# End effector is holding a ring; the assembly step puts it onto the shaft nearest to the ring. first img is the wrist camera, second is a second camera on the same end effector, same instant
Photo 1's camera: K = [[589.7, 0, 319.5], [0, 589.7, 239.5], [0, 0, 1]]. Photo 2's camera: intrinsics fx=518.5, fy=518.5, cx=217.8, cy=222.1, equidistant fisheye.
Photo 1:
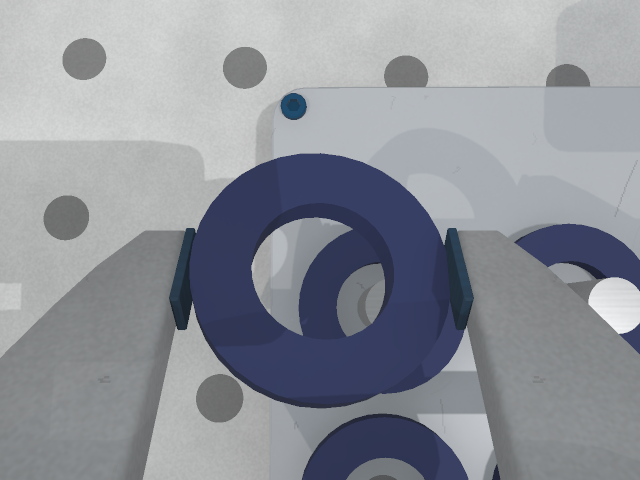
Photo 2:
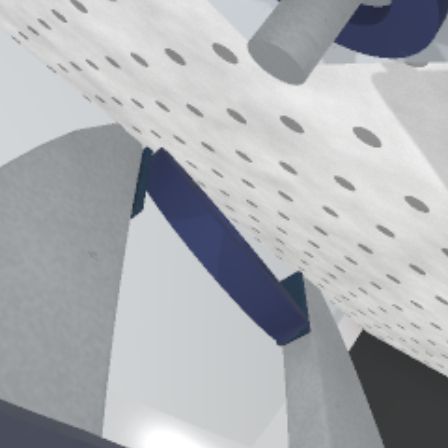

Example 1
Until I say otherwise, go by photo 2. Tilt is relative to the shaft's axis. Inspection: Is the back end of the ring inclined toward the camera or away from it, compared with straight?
The back end is inclined 8.9° away from the camera.
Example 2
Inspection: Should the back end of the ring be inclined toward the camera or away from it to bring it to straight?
The back end should be inclined 8.9° toward the camera.
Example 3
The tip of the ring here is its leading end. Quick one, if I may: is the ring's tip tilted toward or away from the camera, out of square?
Toward
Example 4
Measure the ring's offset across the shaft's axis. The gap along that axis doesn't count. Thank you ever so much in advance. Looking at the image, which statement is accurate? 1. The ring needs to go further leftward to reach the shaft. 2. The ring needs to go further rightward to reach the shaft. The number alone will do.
1
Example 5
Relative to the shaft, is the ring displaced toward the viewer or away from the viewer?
Away from the viewer
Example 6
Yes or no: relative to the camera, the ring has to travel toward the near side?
Yes
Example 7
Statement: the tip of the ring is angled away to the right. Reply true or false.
true
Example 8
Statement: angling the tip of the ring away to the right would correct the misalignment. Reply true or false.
false
